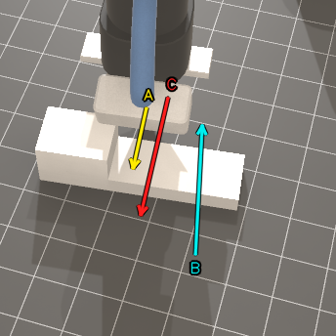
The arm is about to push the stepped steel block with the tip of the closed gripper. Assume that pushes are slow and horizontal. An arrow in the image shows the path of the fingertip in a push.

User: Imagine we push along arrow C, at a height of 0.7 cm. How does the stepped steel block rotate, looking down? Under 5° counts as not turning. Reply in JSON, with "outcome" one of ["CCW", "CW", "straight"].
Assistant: {"outcome": "CW"}

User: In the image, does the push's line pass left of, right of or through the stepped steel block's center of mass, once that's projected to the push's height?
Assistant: Right of it

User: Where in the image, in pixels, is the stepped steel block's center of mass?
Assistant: (117, 158)

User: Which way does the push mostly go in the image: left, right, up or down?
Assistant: down

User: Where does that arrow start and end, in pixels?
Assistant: From (167, 98) to (140, 214)
